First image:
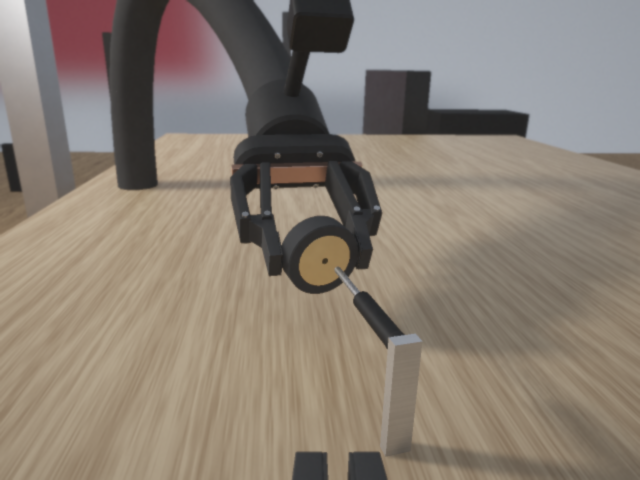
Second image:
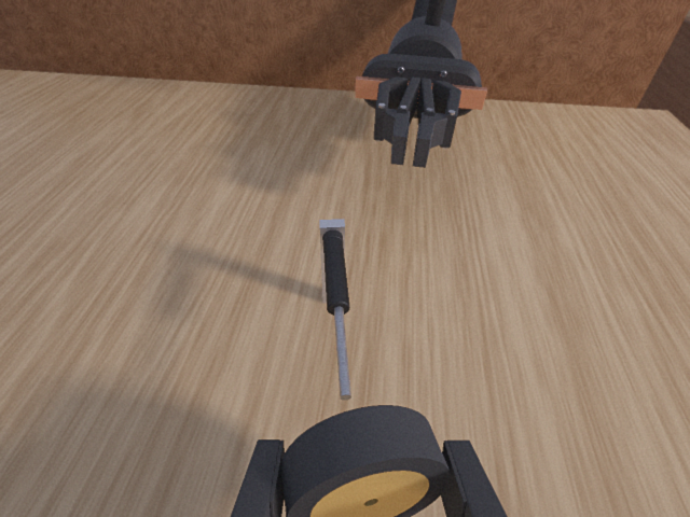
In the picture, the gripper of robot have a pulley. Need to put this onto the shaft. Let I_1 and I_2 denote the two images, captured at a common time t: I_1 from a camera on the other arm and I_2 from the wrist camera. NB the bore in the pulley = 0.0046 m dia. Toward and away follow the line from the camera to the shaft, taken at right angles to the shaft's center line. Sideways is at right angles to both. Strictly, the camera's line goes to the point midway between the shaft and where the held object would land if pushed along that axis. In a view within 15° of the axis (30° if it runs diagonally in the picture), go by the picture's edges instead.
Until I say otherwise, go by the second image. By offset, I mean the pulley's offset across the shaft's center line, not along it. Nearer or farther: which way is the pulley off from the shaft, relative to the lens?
Farther

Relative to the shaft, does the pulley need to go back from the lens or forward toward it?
Forward toward the lens, 1.5 mm.

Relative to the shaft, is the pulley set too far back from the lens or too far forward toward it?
Too far back from the lens, 1.5 mm.

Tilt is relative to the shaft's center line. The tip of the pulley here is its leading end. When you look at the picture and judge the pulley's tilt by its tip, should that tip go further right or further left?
The tip should go further right.

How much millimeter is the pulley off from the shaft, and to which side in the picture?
2.5 mm to the right

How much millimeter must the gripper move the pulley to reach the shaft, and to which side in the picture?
2.5 mm to the left

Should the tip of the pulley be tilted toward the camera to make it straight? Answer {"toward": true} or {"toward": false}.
{"toward": true}

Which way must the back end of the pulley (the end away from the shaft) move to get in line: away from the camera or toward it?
Away from the camera

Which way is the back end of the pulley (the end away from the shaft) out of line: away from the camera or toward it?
Toward it
